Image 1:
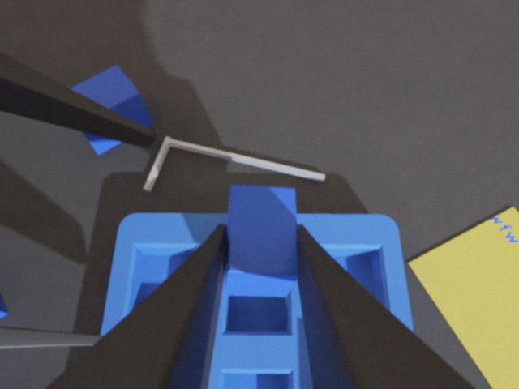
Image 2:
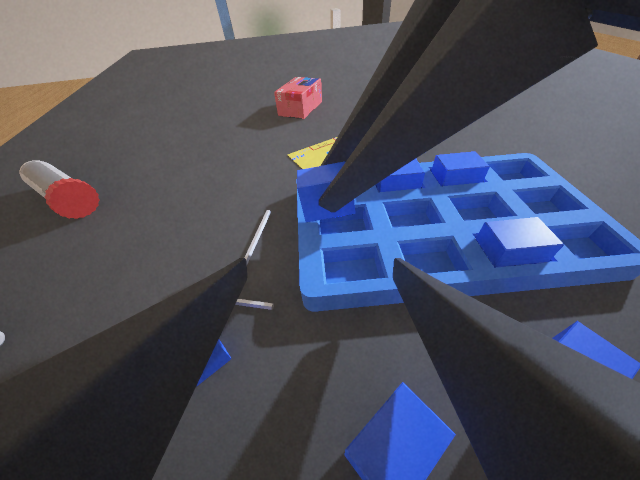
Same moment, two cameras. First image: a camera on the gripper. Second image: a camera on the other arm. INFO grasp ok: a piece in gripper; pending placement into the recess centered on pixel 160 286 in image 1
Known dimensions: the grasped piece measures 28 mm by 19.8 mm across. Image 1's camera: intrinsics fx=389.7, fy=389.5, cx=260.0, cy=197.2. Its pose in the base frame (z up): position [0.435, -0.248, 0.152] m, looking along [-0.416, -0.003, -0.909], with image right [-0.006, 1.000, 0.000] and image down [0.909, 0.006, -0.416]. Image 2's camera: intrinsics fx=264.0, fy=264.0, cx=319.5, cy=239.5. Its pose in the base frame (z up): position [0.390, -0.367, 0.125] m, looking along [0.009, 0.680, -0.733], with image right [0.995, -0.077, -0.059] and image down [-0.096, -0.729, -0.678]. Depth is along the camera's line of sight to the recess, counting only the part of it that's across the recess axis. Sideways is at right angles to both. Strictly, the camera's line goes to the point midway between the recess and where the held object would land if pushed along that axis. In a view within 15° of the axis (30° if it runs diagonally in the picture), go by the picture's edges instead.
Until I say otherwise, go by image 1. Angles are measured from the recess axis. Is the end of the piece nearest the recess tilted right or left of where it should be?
left

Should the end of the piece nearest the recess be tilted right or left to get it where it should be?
right
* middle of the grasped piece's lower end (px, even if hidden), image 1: [255, 255]
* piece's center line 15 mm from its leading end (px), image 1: [260, 237]
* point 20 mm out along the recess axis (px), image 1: [145, 273]
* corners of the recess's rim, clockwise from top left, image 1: [136, 246], [193, 246], [187, 331], [123, 330]
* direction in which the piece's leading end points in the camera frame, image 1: [-0.12, 0.50, 0.86]
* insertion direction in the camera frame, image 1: [0.00, 0.42, 0.91]
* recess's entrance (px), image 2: [352, 262]
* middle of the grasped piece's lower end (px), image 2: [328, 208]
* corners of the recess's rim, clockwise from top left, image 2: [322, 249], [376, 244], [385, 276], [326, 282]
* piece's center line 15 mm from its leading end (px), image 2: [324, 186]
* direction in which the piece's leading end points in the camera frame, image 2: [0.16, 0.75, 0.65]
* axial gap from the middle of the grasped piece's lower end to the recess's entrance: 9 mm
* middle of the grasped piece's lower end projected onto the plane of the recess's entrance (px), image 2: [329, 220]
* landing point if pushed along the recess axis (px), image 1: [255, 263]

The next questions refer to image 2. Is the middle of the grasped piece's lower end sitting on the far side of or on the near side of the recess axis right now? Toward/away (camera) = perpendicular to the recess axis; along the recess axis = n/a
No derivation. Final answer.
far side

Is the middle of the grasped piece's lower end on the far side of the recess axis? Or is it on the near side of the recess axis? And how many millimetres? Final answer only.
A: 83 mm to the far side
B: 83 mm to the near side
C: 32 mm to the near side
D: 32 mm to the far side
D

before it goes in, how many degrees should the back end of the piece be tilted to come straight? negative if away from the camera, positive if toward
+6.0°

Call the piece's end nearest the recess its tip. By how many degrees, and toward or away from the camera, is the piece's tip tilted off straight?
6.0 degrees, toward the camera.
